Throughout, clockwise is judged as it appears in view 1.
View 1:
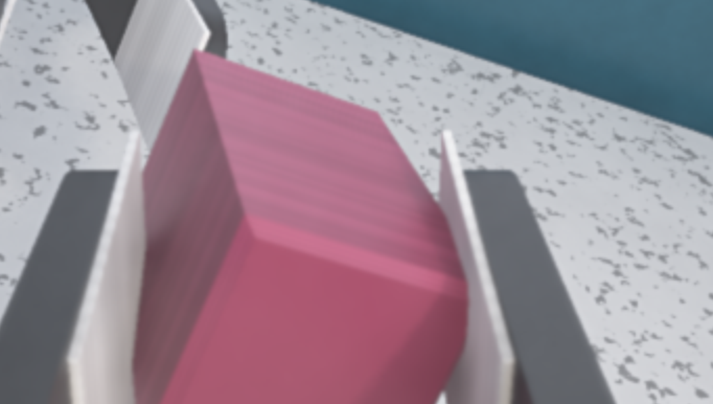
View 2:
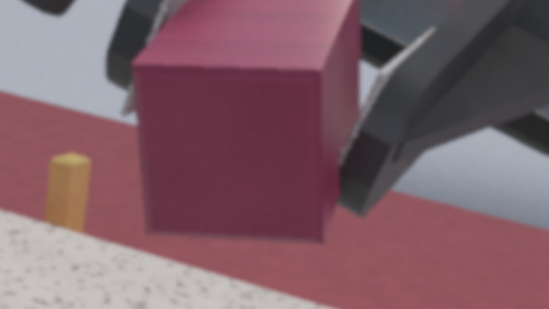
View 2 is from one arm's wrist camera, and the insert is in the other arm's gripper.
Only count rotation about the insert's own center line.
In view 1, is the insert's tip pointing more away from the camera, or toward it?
Away
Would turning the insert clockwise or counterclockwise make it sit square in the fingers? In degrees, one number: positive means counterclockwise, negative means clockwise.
23
